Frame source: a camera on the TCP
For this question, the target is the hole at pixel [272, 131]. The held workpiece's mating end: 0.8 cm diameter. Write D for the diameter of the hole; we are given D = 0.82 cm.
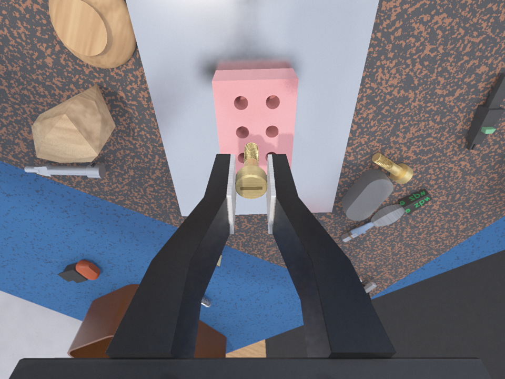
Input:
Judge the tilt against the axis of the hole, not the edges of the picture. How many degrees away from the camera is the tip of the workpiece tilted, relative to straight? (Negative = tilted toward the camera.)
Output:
-4°
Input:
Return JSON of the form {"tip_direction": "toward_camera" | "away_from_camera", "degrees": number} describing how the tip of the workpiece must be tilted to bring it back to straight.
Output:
{"tip_direction": "away_from_camera", "degrees": 4}
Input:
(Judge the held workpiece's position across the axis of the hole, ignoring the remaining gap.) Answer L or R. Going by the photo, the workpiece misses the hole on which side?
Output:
L
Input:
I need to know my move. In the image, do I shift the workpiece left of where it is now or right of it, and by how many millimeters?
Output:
Right of it, 13.1 mm
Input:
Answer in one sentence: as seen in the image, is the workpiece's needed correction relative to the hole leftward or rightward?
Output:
Its needed correction is rightward.
